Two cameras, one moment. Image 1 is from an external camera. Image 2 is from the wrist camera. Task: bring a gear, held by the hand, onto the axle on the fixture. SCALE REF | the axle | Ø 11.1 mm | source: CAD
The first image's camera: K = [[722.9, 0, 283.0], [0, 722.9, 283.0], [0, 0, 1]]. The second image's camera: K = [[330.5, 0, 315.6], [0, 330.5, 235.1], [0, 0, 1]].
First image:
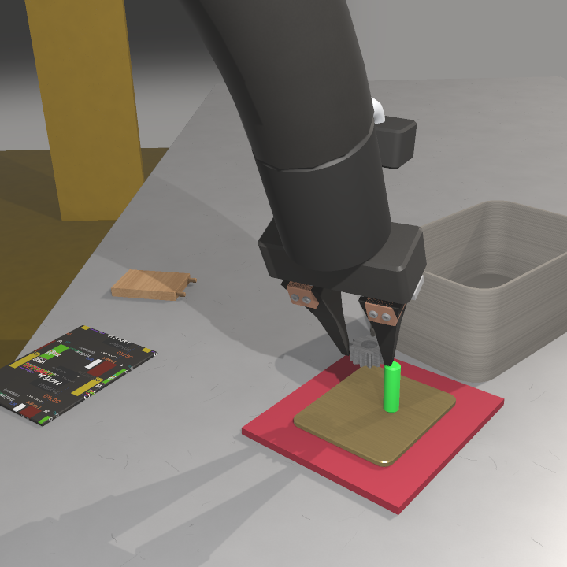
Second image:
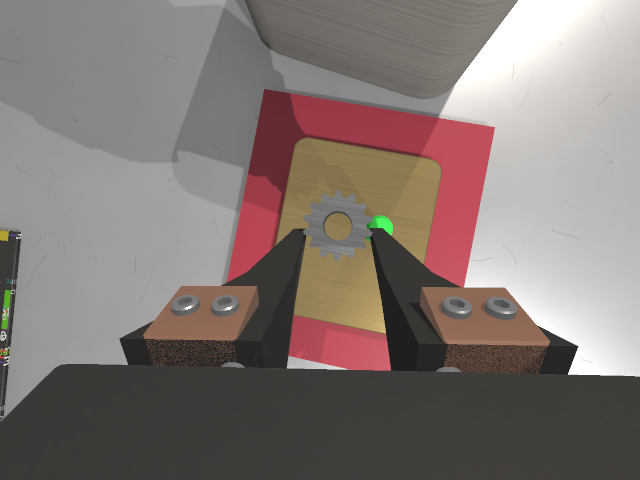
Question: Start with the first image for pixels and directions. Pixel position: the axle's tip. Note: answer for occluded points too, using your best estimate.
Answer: (392, 364)
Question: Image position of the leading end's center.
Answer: (369, 357)
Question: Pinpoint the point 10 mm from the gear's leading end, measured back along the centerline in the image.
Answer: (369, 345)
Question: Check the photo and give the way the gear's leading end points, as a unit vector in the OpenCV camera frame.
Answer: [0.05, 0.91, 0.41]
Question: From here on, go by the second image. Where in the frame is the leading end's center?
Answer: (338, 226)
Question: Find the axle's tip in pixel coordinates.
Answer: (380, 228)
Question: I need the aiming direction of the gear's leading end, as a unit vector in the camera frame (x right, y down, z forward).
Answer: [0.09, 0.01, 1.00]
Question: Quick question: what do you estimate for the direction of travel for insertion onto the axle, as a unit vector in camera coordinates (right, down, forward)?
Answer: [0.07, 0.01, 1.00]
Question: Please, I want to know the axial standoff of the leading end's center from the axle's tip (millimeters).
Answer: 0.4 mm
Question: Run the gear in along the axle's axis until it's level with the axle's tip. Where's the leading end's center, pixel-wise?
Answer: (338, 226)
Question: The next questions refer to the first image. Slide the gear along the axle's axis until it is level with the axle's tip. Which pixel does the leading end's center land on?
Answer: (369, 358)
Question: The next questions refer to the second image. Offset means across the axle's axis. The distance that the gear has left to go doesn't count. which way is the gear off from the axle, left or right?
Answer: left
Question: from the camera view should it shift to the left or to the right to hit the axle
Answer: to the right
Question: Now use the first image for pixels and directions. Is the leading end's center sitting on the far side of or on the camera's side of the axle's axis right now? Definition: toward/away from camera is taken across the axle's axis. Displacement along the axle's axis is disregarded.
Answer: Far side
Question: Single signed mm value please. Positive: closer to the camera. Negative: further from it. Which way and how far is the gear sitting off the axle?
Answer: -7.0
